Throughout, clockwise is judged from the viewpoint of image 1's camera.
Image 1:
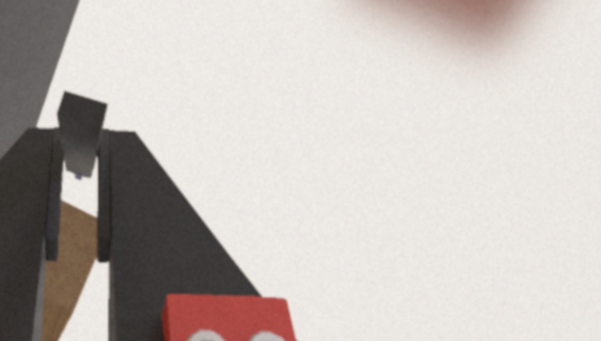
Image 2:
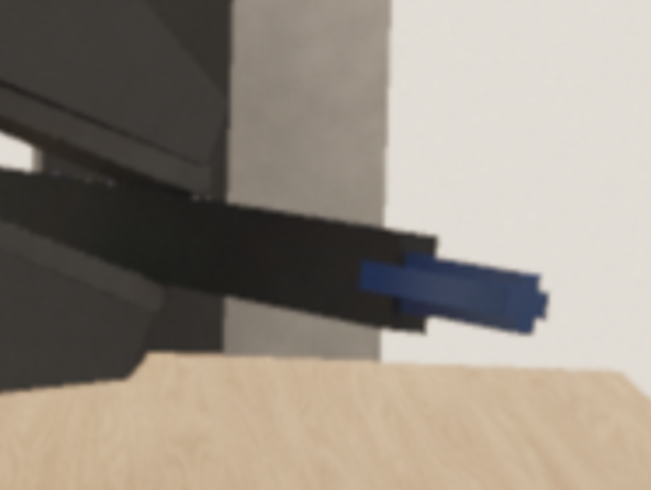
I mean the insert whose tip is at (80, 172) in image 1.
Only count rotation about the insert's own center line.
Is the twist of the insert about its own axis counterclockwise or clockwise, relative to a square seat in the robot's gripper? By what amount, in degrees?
Clockwise, 15°
